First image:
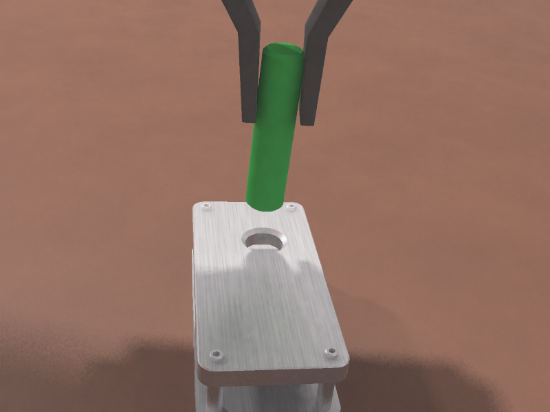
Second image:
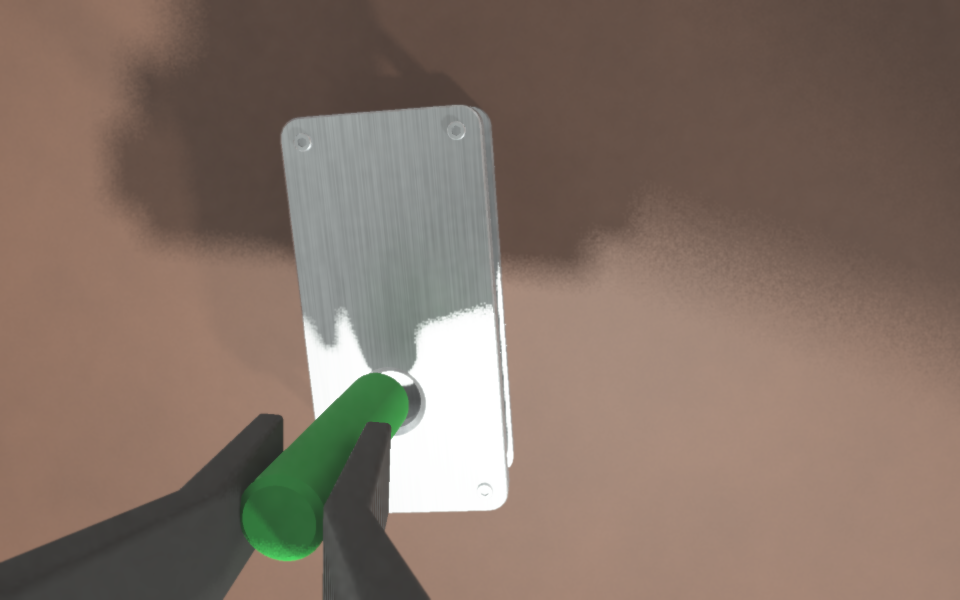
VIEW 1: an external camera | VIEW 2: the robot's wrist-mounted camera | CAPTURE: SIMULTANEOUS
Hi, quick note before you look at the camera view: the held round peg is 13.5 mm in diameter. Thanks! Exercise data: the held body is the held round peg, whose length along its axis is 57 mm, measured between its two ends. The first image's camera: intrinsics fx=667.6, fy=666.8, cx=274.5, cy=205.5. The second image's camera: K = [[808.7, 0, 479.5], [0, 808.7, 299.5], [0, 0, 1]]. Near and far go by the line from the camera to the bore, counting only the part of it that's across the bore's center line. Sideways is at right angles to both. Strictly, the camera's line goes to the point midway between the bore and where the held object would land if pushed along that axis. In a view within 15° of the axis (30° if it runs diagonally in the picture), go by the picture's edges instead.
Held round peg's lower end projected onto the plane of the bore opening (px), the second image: [397, 372]
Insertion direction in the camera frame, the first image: [-0.08, 0.86, 0.51]
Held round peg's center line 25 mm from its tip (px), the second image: [344, 443]
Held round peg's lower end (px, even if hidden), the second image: [378, 401]
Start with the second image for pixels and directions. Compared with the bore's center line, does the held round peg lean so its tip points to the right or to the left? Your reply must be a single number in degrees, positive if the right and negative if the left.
+3.0
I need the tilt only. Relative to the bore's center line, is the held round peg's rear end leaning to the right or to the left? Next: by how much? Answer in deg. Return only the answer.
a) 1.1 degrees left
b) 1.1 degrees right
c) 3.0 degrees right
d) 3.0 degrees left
d
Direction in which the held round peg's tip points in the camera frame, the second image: [0.13, -0.18, 0.97]
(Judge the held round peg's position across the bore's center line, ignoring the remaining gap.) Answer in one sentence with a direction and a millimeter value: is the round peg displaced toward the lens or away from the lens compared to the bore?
It is displaced 7.3 mm toward the lens.
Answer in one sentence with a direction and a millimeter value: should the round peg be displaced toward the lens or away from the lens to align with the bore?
It should be displaced 7.3 mm away from the lens.
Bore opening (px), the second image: [390, 402]
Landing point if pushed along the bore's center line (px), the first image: [260, 250]
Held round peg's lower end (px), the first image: [264, 203]
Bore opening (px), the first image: [264, 239]
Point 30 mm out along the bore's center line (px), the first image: [270, 169]
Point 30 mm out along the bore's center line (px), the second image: [360, 452]
